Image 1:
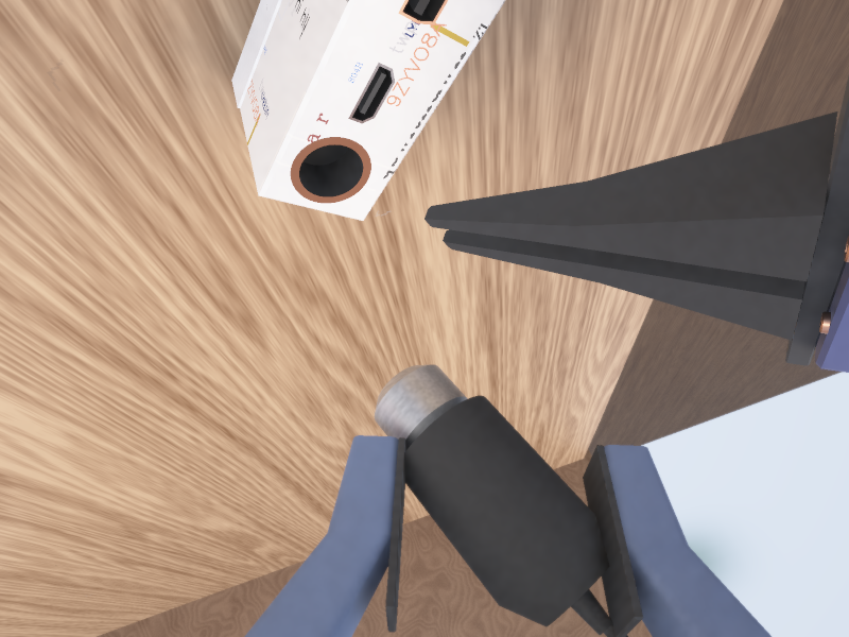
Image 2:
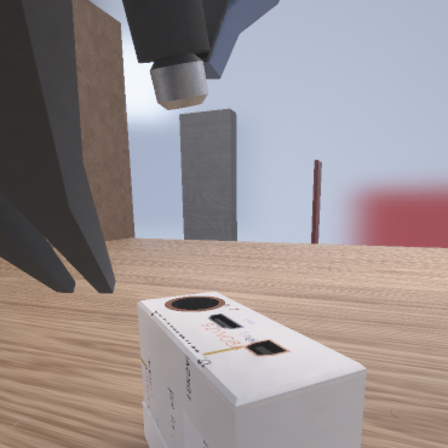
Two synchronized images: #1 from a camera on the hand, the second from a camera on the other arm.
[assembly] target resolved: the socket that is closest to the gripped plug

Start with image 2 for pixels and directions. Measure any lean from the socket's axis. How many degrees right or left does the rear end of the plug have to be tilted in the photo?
11° right.
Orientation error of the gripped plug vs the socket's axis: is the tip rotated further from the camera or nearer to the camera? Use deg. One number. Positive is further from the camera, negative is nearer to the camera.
17
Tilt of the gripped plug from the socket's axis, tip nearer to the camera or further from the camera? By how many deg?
17° further
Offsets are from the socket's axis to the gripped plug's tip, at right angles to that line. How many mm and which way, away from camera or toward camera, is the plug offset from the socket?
1.1 mm away from the camera.
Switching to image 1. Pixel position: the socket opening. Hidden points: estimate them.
(331, 171)
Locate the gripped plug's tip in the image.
(401, 386)
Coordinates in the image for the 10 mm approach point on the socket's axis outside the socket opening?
(340, 196)
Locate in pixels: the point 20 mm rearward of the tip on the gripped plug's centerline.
(463, 460)
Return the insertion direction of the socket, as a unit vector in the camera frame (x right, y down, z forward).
[-0.31, -0.79, 0.53]
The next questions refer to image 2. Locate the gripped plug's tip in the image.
(184, 106)
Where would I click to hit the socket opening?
(195, 303)
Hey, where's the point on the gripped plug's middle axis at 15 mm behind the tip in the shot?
(173, 52)
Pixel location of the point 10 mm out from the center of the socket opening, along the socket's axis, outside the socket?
(194, 276)
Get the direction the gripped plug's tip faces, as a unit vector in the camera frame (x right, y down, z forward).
[0.16, 0.85, 0.50]
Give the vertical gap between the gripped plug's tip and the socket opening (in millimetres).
66.4
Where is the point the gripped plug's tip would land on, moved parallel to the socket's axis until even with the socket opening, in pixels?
(191, 302)
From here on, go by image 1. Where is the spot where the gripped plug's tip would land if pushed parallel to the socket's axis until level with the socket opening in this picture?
(332, 177)
